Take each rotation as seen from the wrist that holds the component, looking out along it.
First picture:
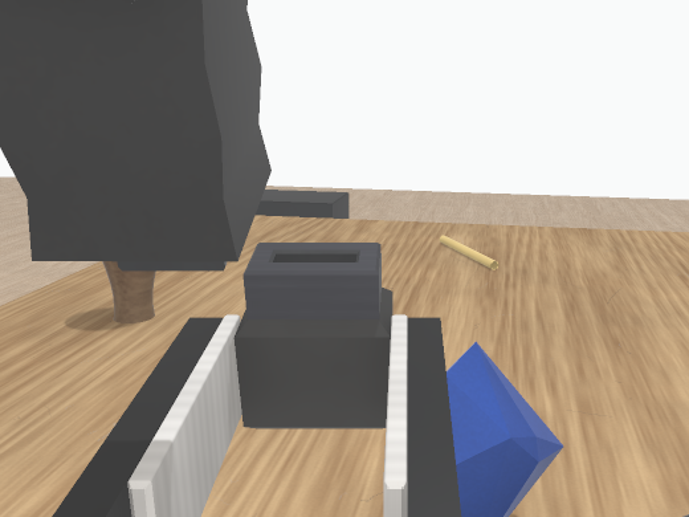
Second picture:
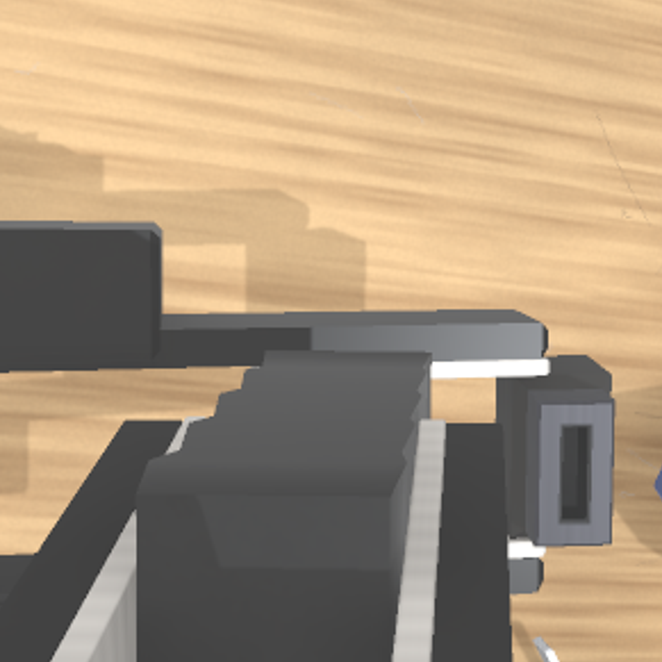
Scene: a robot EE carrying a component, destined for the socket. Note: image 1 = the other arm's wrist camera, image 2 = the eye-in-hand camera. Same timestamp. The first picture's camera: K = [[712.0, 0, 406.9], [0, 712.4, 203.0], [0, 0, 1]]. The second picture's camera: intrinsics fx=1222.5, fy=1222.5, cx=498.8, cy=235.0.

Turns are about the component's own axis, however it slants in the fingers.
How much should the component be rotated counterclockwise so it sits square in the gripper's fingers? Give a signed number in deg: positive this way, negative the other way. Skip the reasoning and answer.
0
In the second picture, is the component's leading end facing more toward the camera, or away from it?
Away
